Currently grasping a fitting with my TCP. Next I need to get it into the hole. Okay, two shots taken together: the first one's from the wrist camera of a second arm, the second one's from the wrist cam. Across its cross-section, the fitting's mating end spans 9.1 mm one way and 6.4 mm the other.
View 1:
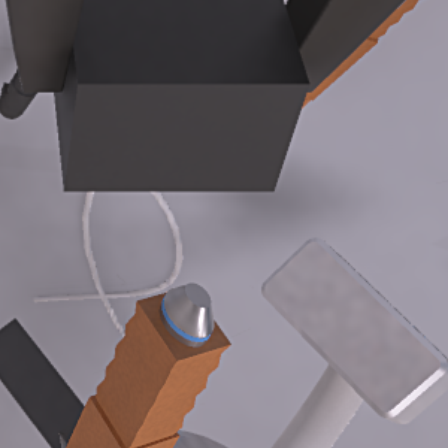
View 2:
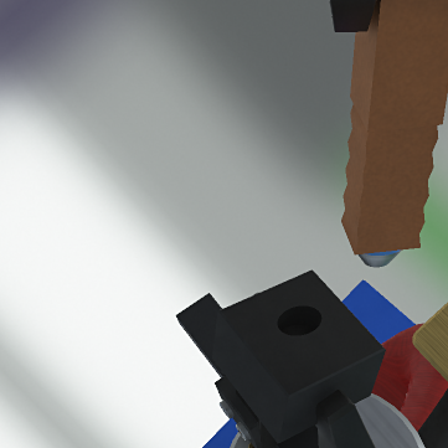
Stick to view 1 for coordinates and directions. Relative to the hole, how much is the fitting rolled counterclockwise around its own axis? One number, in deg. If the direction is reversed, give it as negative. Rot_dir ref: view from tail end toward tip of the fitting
-25
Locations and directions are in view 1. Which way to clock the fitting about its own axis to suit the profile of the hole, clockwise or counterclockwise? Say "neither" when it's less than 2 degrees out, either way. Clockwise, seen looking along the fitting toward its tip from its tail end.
Counterclockwise
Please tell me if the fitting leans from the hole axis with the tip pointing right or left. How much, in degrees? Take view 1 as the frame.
8 degrees right
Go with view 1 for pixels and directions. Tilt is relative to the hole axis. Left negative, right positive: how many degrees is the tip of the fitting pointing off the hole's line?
8°
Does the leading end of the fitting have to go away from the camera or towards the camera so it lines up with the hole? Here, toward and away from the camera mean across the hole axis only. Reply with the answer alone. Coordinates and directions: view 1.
Away
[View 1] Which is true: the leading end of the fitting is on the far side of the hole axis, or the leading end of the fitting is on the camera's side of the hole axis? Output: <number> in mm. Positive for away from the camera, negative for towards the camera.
-1
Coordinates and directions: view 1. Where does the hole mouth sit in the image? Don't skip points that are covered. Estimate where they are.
[141, 131]
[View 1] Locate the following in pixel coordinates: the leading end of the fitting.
[198, 295]
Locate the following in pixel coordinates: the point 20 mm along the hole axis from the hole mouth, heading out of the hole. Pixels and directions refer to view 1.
[119, 244]
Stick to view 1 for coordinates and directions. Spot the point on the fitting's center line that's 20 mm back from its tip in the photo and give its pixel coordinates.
[154, 378]
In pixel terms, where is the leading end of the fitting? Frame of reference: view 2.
[376, 261]
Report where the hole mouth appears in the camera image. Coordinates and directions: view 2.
[299, 320]
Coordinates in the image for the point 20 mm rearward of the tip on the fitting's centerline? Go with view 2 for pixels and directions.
[388, 166]
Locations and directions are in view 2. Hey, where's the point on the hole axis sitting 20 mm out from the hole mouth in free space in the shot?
[314, 251]
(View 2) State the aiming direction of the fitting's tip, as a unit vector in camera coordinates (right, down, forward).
[0.02, 0.75, 0.66]
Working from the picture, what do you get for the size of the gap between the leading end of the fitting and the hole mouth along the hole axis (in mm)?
26
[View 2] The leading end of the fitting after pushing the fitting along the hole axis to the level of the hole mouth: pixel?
[350, 351]
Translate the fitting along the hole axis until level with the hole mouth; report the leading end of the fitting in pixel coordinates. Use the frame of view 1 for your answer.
[238, 154]
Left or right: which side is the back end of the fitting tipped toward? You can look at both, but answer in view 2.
Left
